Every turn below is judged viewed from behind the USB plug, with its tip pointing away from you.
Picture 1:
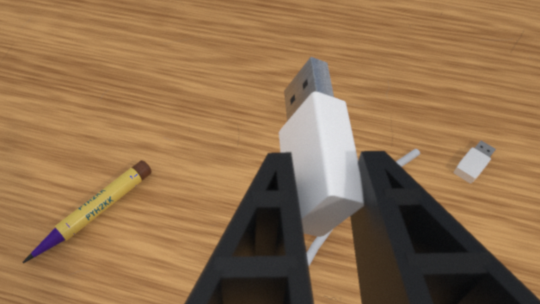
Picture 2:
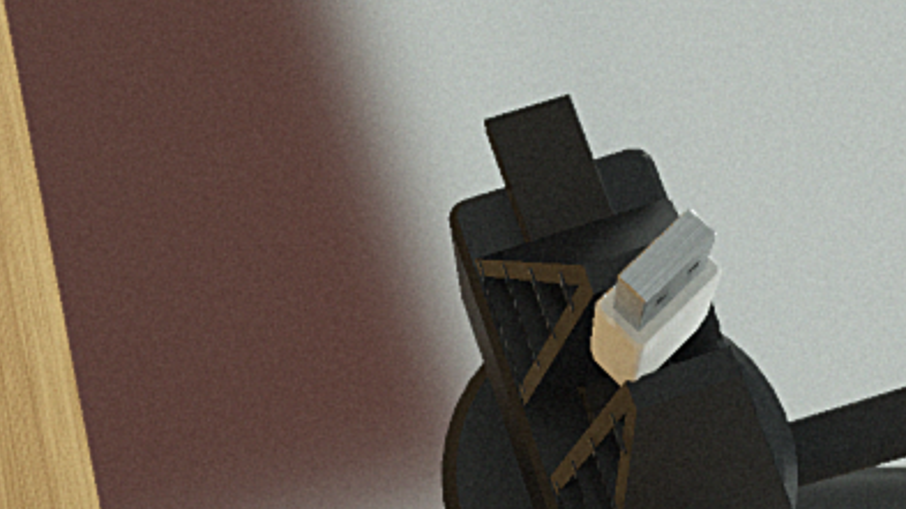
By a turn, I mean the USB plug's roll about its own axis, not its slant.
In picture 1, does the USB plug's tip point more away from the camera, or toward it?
Away
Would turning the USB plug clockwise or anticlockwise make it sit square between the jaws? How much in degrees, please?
26 degrees anticlockwise
